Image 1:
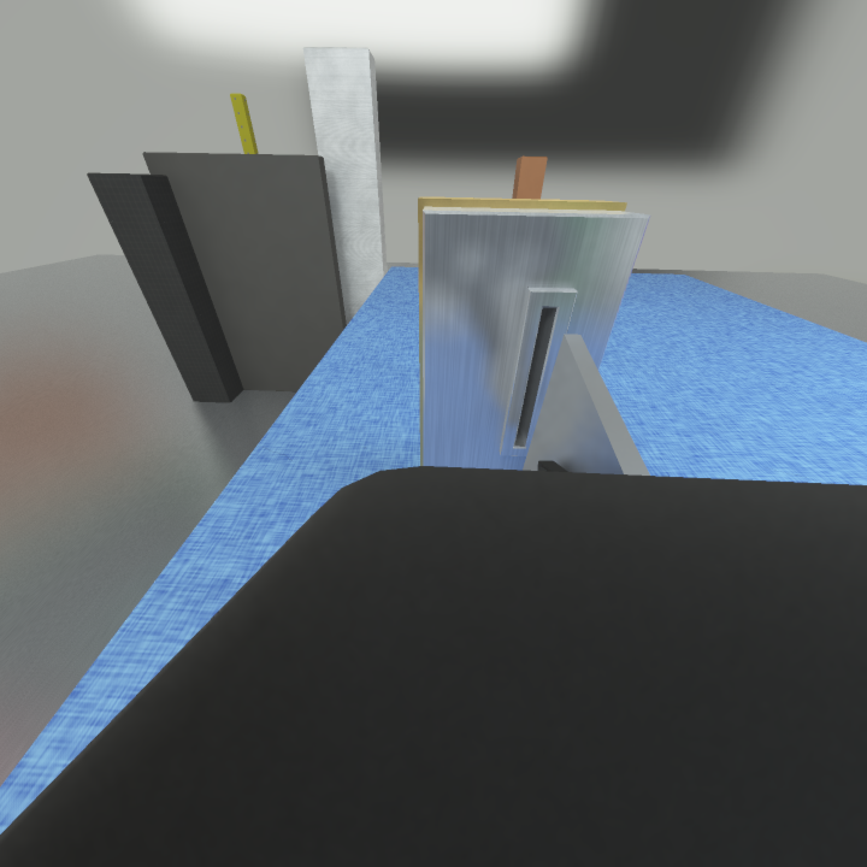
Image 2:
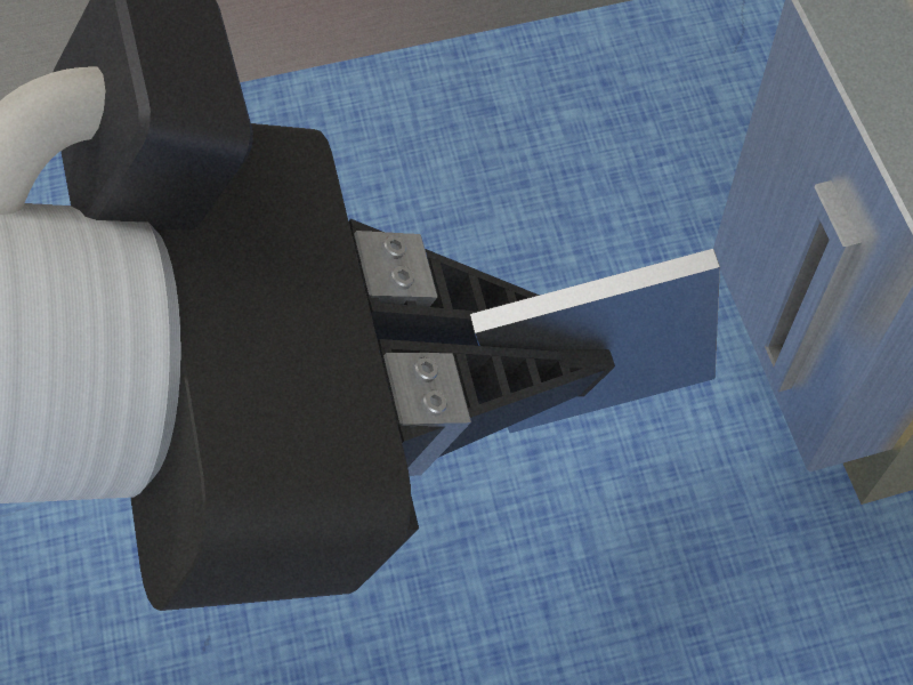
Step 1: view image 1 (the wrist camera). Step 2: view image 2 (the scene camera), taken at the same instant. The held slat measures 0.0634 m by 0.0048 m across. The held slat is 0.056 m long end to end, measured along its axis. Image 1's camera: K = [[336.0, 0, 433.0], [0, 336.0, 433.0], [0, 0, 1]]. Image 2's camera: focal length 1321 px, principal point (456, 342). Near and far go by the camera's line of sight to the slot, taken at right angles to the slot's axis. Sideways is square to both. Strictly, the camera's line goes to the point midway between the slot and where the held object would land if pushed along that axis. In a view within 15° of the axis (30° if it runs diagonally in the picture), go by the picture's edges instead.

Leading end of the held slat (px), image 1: (546, 414)
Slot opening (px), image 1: (533, 387)
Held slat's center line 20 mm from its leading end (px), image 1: (556, 454)
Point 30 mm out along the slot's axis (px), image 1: (553, 429)
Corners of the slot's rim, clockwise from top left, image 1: (543, 307), (557, 308), (525, 447), (514, 447)
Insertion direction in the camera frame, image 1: [0.01, -0.59, 0.81]
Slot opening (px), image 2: (793, 298)
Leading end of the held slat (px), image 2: (714, 319)
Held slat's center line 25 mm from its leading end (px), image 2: (614, 346)
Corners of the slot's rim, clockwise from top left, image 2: (818, 220), (827, 239), (773, 364), (765, 347)
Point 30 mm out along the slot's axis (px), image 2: (677, 329)
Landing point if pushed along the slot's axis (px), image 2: (793, 298)
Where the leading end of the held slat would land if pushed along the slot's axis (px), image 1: (533, 387)

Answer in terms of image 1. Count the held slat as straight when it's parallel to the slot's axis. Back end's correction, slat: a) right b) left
a

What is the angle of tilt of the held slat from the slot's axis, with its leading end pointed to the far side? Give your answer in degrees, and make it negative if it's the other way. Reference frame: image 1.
-4.9

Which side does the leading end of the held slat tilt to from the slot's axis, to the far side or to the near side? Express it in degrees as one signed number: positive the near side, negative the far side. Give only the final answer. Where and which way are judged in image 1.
+4.9

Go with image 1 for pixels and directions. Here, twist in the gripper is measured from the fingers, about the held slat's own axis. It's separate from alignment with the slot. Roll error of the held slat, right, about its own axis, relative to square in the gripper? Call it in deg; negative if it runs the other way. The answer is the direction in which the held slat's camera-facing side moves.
+0.1

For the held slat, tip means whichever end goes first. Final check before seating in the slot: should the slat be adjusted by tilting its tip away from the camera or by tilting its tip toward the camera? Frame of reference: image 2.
It should be adjusted by tilting its tip 8.8° away from the camera.

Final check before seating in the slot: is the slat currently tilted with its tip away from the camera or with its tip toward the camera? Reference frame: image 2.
It is tilted with its tip 8.8° toward the camera.
